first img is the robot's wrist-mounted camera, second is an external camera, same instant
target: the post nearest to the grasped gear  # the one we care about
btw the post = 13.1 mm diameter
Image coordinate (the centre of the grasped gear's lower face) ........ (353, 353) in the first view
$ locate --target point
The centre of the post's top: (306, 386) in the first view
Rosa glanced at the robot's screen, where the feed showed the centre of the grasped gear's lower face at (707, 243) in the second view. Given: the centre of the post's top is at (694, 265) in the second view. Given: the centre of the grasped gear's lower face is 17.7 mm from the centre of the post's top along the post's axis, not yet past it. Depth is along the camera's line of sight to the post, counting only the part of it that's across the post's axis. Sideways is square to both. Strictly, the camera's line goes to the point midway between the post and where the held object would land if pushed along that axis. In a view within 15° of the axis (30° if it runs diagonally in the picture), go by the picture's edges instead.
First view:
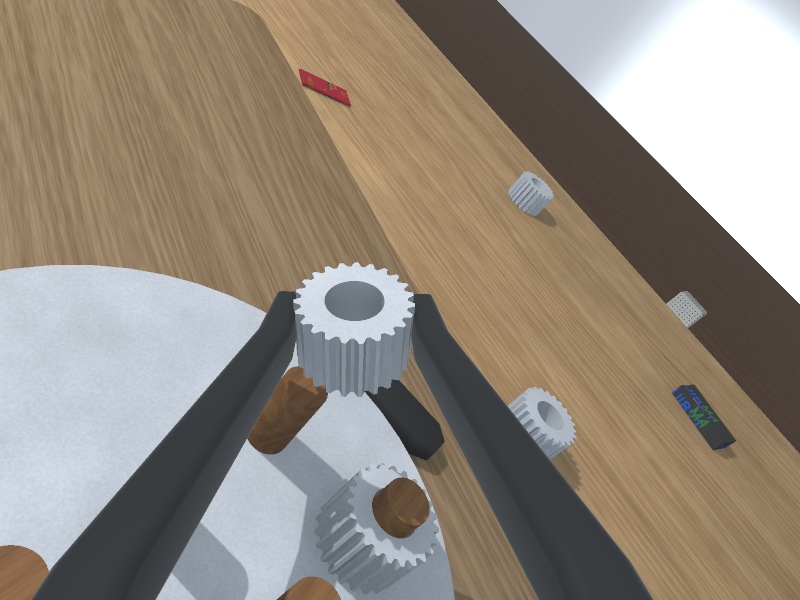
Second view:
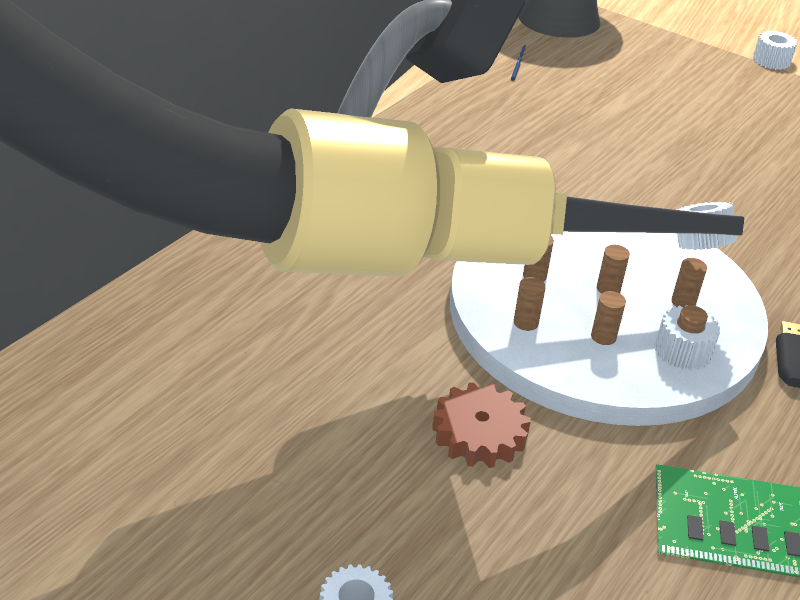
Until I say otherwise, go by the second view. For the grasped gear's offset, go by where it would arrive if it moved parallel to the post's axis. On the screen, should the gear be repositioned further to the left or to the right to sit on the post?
It should be repositioned further to the left.
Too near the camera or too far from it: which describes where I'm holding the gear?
Too near the camera.
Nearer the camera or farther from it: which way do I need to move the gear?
Farther from it.
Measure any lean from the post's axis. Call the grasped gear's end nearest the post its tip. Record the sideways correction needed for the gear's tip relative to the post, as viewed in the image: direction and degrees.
Left, 21°
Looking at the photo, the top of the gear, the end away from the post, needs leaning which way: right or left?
right
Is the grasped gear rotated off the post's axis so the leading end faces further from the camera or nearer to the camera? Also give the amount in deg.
Nearer, 21°
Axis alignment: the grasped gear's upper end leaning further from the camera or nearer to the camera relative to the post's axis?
Further
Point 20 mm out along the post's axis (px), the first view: (343, 341)
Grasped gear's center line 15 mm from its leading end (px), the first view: (354, 310)
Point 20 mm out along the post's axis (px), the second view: (703, 234)
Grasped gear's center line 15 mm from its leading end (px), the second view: (704, 214)
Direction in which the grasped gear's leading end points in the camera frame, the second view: [0.17, 0.96, 0.22]
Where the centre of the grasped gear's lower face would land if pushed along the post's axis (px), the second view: (699, 270)
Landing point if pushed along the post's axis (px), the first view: (320, 392)
